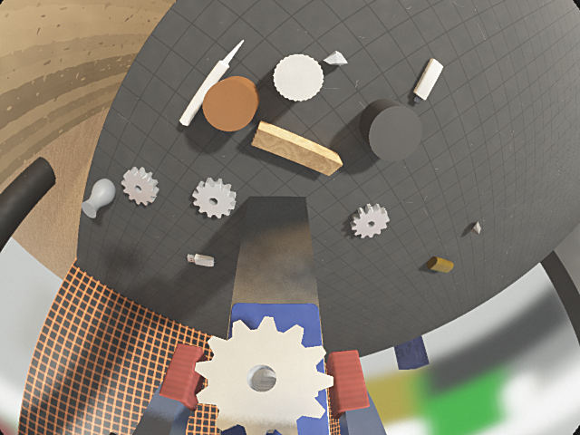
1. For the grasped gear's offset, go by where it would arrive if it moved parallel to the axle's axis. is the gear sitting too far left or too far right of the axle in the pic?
too far left
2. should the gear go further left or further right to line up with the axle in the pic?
further right
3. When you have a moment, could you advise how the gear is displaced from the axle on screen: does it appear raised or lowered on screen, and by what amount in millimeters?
Raised, 1.8 mm
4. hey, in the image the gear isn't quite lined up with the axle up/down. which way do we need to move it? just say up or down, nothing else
down
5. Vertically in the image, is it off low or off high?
High
